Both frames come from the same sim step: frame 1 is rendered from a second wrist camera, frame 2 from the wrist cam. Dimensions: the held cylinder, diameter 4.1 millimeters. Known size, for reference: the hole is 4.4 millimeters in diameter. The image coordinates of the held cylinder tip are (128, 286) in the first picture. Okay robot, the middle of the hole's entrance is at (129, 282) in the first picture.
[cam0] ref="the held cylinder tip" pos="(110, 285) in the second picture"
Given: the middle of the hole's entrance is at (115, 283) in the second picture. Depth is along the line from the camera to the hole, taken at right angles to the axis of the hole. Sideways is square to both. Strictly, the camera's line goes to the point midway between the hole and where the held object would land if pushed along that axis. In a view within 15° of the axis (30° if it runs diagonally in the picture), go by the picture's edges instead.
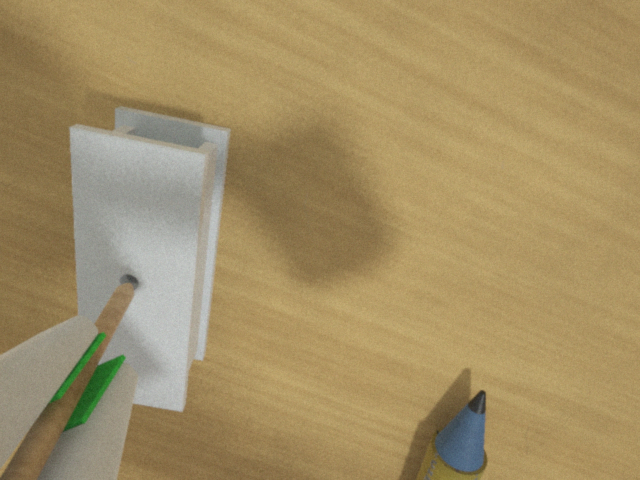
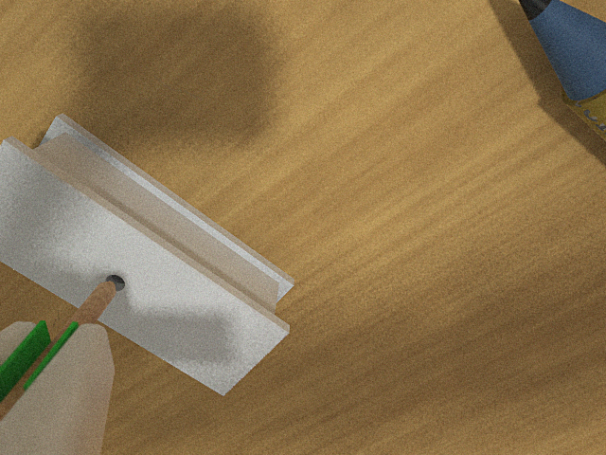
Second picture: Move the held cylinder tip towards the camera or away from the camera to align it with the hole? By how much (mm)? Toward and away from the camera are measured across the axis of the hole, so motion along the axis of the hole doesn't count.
0.8 mm away
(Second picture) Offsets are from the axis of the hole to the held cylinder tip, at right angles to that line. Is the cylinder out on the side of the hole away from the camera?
No
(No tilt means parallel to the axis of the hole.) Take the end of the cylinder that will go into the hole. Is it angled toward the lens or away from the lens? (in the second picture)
Away from the lens
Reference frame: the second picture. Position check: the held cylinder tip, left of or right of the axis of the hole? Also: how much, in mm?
0.5 mm left
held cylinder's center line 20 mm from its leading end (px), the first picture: (95, 344)
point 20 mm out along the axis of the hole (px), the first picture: (85, 337)
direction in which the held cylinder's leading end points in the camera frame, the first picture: [-0.07, -0.44, 0.89]
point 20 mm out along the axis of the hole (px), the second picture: (72, 341)
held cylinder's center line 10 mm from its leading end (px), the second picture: (92, 308)
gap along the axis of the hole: 2.4 mm
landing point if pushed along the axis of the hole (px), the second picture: (114, 279)
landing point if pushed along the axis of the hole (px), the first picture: (132, 281)
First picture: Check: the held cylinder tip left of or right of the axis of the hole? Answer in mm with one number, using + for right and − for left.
+0.4
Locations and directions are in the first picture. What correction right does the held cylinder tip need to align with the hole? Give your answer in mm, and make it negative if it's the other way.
-0.4
